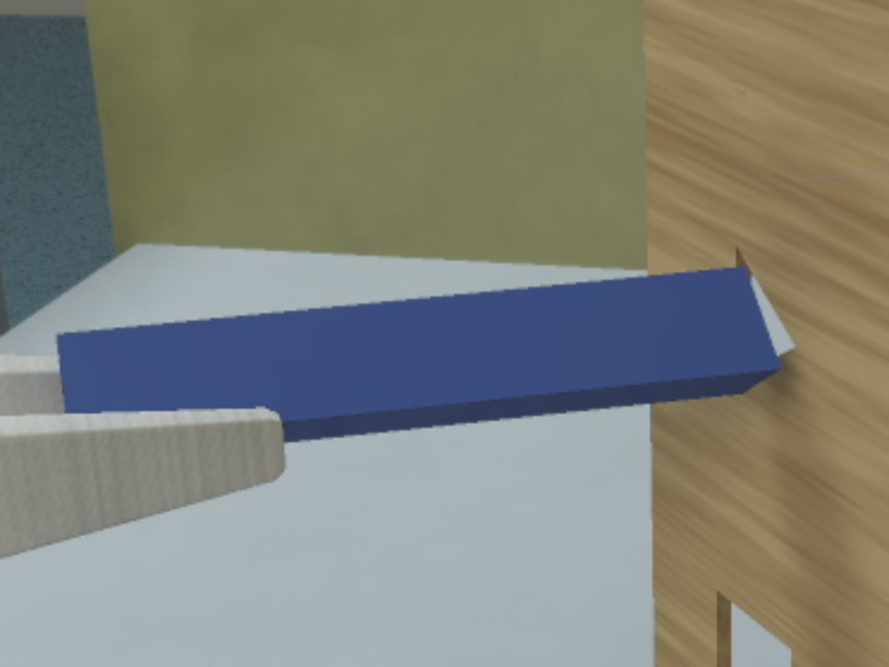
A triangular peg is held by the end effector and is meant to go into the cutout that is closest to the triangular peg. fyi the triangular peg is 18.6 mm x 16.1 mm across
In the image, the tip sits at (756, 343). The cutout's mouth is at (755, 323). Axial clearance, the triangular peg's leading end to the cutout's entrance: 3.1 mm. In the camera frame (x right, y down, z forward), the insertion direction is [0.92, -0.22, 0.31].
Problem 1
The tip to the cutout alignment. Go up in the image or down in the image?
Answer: Up
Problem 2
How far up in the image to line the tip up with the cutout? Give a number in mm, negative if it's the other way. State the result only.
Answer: 2.7
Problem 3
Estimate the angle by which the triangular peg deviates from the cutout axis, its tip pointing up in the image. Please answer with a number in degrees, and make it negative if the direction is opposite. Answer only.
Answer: -5
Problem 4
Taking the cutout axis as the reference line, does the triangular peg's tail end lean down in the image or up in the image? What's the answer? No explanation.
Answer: Up
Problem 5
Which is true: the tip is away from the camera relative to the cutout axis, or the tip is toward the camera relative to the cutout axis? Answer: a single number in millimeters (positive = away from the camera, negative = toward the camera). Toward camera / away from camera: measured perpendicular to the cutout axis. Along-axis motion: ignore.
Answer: -5.3
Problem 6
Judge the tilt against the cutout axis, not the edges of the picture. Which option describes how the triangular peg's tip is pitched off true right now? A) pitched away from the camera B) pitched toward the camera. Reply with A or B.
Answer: B
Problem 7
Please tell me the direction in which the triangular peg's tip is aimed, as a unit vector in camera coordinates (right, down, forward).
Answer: [0.98, -0.12, 0.16]
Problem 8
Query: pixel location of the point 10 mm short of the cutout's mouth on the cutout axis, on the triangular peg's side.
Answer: (691, 335)
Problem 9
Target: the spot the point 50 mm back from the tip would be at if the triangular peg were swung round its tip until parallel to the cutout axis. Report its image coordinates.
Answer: (417, 410)
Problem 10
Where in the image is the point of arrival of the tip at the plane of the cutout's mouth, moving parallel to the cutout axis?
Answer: (776, 339)
